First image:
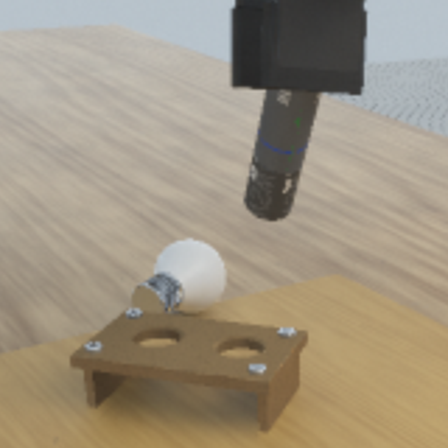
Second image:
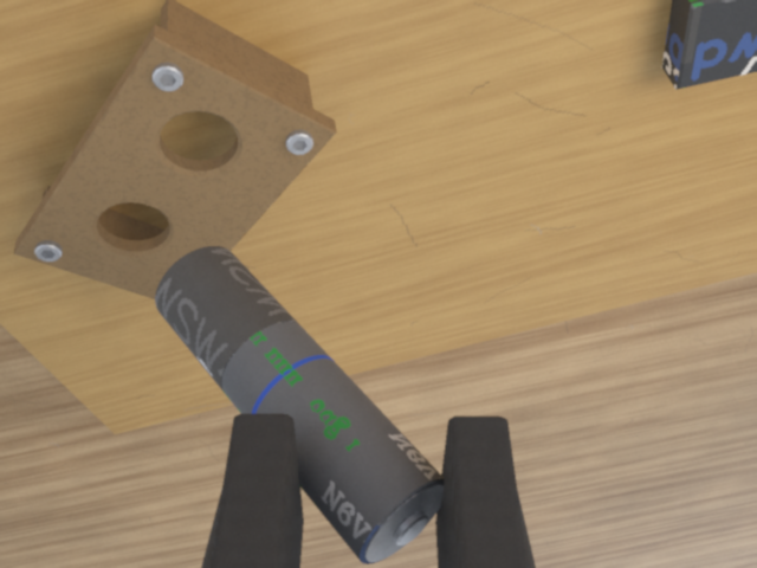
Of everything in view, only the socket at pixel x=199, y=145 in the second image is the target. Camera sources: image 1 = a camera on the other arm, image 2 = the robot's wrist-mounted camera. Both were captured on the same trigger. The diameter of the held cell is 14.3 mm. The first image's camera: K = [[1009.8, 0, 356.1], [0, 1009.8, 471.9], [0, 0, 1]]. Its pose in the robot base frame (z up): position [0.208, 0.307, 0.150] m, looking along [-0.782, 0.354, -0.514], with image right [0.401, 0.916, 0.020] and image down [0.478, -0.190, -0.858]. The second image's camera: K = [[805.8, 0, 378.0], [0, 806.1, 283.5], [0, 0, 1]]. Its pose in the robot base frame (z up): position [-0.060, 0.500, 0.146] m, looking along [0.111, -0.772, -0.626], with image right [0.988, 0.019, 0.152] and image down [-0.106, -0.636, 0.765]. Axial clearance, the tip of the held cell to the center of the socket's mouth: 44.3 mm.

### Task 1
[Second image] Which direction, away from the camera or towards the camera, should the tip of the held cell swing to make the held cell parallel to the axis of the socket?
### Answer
Towards
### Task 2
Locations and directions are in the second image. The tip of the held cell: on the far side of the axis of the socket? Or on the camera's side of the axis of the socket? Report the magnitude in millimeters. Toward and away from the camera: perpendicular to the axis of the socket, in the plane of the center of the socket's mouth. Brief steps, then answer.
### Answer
The second image: tip at (196, 282), socket at (199, 145)
The first image: tip at (267, 203), socket at (239, 346)
Let g be the gap along the axis, d the offset away from the second image's camera, and s the offset to the right in the second image
s ≈ -0.9 mm
In the second image it looks 20.8 mm out along the axis: 0.65 g + 0.76 d = 20.8
In the first image it looks 41.5 mm out along the axis: 0.92 g - 0.06 d - 0.4 s = 41.5
Solving: g = 44.0 mm, d = -10.3 mm
Answer: Camera's side, 10.3 mm
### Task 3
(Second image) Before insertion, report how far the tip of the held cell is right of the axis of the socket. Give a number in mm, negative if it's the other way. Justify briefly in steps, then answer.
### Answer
Tip at (196, 282), socket at (199, 145)
Gap along the axis ≈ 44.3 mm
Pushed straight in, it lands at (193, 102)
Its miss has a component of 4.8 px left
Scale that way ≈ 5.31 px/mm
Offset = 4.8 / 5.31 = 0.9 mm
Answer: -0.9
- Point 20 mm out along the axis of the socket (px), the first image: (237, 285)
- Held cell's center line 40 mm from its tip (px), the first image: (293, 93)
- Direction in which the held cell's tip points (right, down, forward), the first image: [-0.24, 0.50, 0.83]
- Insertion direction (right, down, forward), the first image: [-0.02, 0.86, 0.51]
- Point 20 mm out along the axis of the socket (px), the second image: (200, 217)
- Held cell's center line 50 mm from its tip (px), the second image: (407, 524)
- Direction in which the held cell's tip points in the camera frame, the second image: [-0.63, -0.59, 0.50]
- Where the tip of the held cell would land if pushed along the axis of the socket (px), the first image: (271, 342)
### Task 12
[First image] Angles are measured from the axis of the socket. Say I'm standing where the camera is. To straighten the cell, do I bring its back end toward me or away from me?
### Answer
Away
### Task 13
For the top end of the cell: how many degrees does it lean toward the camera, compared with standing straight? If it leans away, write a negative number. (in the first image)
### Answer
+29°
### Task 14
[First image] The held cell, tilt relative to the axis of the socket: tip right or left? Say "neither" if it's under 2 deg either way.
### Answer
Left
